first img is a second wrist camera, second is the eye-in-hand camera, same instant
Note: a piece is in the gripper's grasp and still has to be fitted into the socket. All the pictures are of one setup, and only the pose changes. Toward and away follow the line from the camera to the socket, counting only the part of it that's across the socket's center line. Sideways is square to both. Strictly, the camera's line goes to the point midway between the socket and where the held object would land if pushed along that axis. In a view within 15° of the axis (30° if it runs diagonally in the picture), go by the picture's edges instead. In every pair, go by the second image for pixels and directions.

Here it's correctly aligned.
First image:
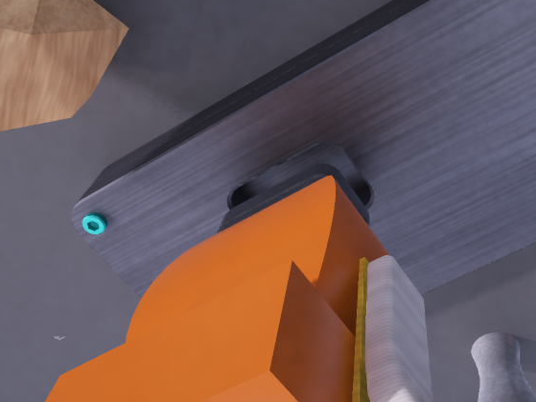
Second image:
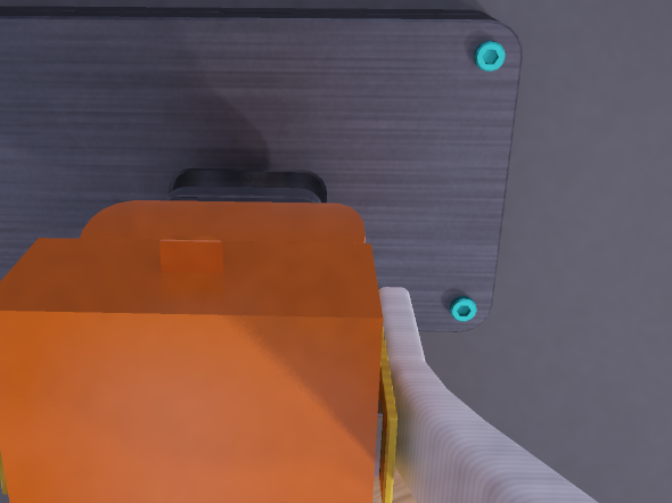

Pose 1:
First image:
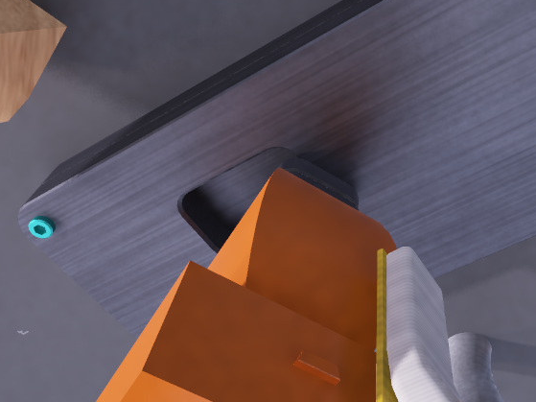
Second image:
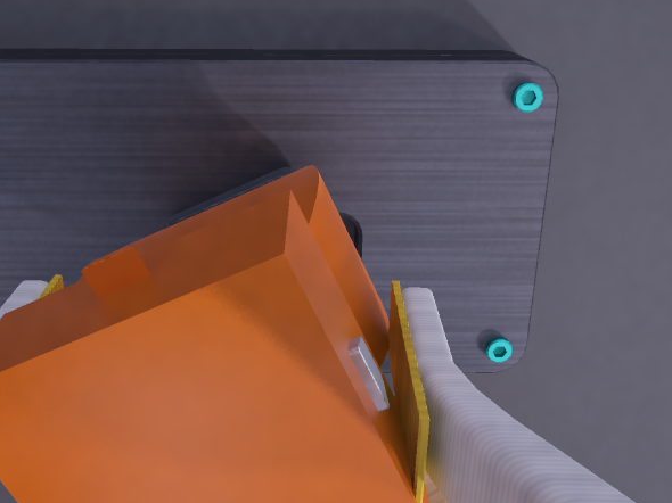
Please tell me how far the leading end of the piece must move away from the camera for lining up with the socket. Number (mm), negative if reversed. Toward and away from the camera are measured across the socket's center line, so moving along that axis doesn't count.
5.6

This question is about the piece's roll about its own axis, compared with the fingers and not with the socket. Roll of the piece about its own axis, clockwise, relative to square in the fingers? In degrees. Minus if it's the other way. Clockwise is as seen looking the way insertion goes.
-26
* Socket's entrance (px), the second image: (281, 261)

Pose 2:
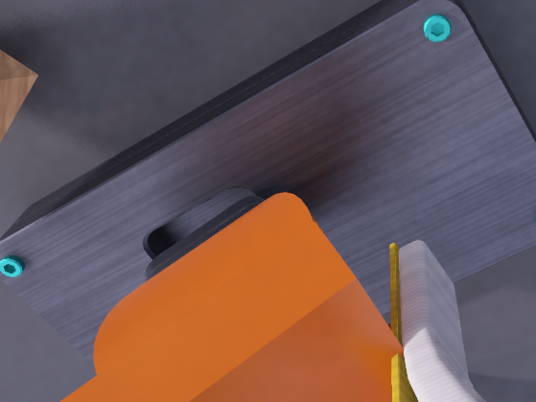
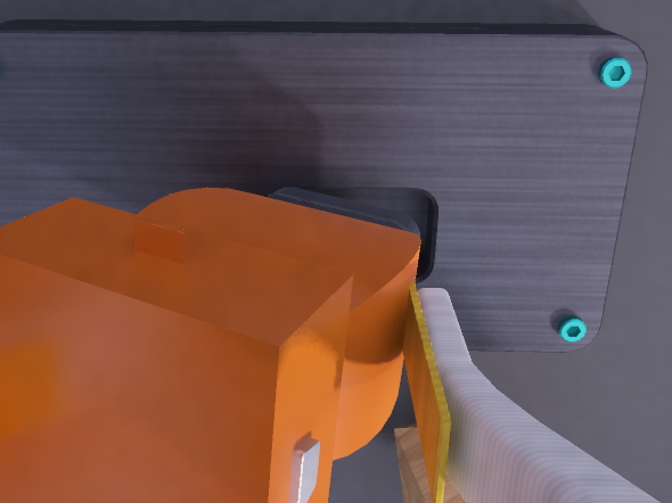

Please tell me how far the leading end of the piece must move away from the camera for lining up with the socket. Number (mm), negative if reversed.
1.2

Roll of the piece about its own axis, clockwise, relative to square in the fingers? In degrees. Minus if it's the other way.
4
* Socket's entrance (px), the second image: (355, 236)

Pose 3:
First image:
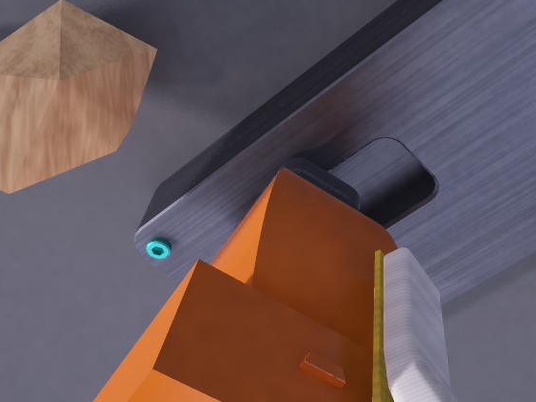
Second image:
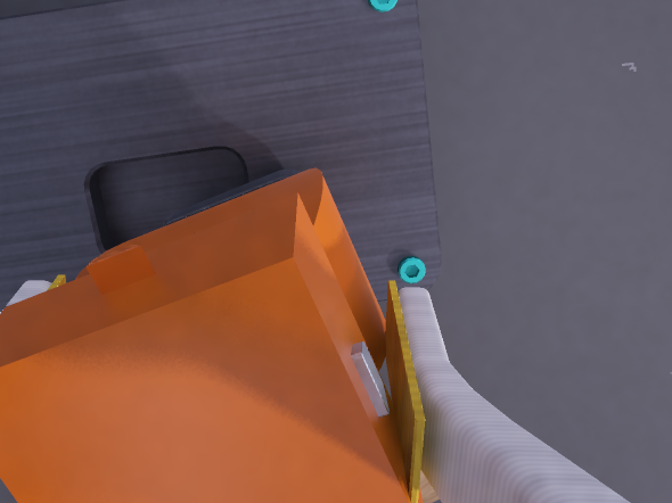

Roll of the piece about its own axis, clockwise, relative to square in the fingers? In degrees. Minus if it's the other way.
-23
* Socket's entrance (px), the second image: (170, 206)

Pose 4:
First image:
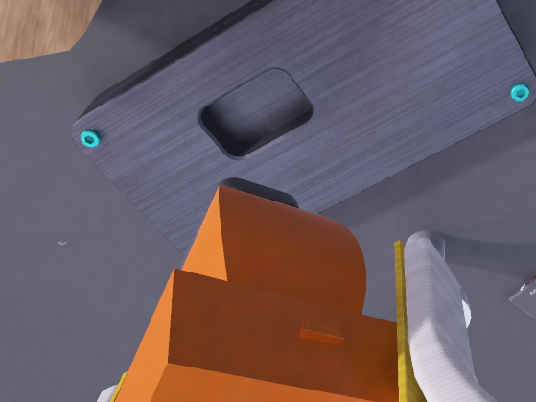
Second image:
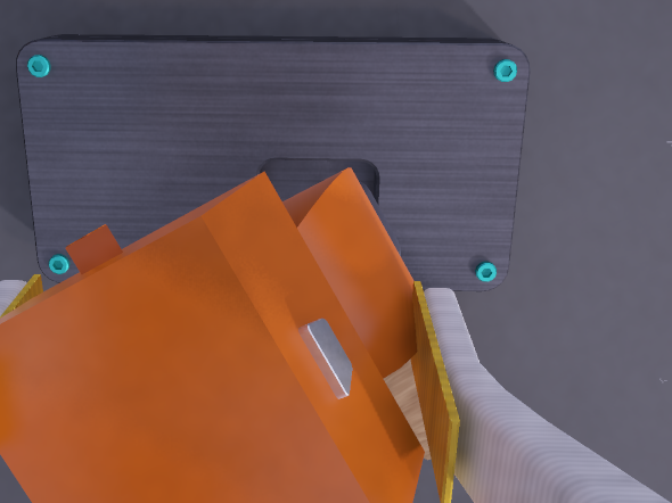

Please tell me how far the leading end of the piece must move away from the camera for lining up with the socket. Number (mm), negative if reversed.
4.5

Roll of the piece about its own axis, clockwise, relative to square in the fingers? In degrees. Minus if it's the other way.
-31
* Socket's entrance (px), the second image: (317, 197)
